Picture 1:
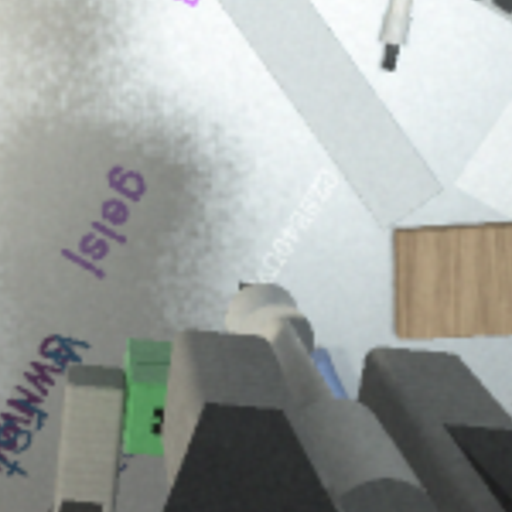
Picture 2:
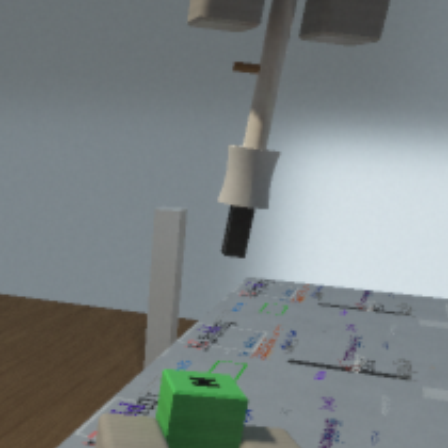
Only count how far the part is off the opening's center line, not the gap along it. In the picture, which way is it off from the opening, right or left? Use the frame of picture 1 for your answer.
right
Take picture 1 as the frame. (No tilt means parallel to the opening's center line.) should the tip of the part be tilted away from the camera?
yes
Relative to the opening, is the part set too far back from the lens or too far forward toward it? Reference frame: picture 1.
Too far forward toward the lens, 19.2 mm.
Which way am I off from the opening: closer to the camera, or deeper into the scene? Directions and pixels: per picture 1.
Closer to the camera.
